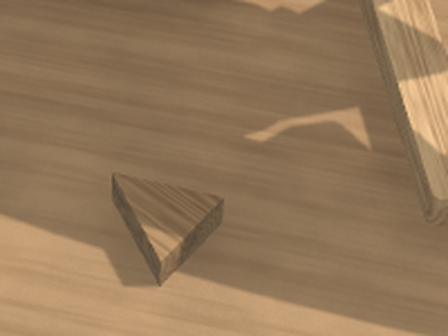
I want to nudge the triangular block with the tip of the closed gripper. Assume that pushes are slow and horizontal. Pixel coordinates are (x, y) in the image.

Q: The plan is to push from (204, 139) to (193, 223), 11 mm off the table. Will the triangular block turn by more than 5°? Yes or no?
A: Yes
